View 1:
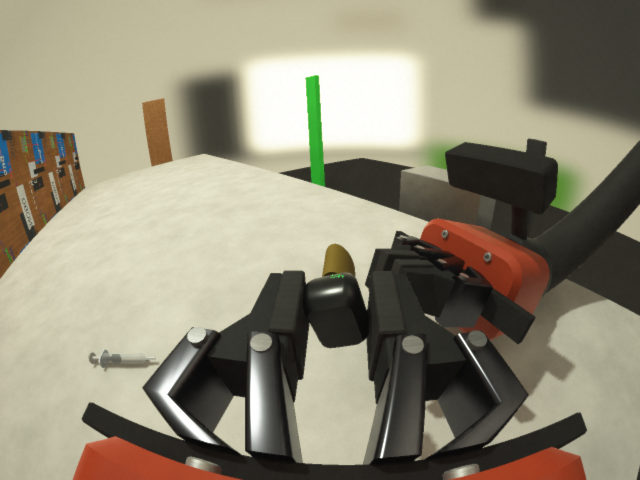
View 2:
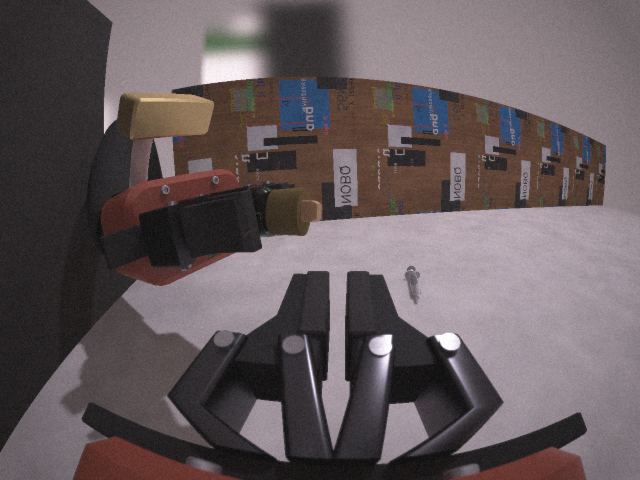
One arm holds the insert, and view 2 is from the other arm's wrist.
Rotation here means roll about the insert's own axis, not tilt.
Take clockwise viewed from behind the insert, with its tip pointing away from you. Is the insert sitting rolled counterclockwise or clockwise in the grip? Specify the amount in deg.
Counterclockwise, 17°
